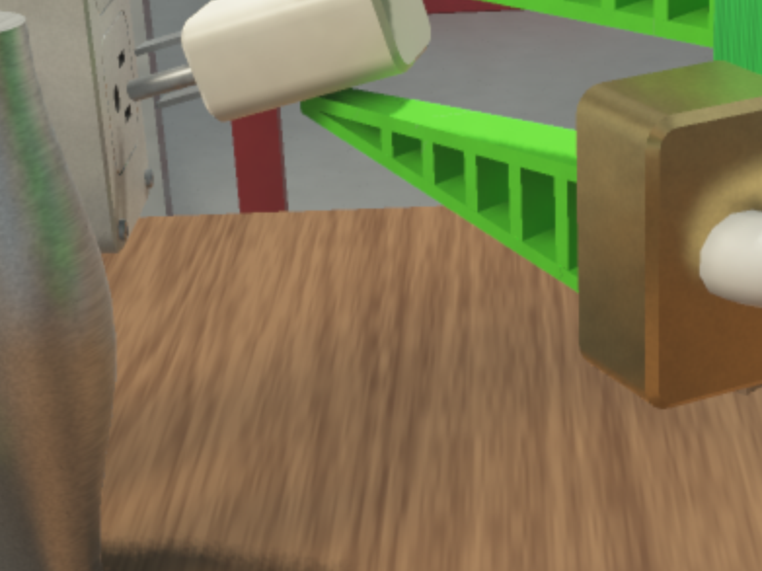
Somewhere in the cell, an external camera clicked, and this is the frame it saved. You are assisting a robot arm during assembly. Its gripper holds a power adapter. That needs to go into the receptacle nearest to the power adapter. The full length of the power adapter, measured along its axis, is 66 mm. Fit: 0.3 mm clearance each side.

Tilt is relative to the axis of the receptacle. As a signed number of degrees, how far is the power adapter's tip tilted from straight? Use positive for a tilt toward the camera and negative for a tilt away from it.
-19°
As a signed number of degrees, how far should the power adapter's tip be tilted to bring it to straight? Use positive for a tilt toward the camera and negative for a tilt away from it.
+19°
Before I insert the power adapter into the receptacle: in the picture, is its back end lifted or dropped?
Lifted
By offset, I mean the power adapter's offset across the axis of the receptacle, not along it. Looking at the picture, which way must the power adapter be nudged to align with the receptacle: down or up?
Down
